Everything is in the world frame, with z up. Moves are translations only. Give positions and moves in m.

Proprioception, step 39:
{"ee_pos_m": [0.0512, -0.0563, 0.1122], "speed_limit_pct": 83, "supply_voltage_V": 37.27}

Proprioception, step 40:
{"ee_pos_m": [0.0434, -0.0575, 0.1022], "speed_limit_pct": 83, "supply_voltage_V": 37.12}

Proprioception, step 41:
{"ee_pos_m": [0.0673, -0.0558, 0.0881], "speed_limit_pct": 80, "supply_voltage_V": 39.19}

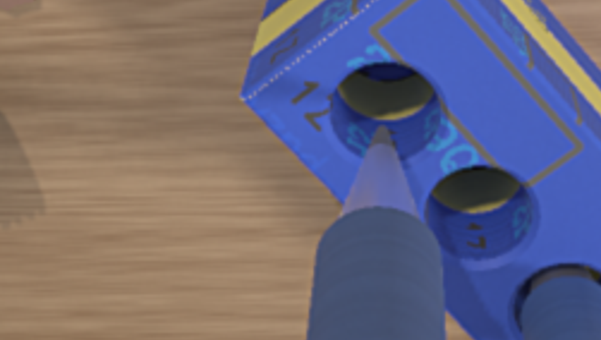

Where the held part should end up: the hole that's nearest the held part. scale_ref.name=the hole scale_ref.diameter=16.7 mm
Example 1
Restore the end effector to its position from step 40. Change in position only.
[-0.0239, -0.0017, 0.0141]
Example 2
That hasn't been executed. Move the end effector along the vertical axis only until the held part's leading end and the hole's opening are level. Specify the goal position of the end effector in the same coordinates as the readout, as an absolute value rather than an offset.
[0.0673, -0.0558, 0.0802]
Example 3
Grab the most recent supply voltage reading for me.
39.19 V
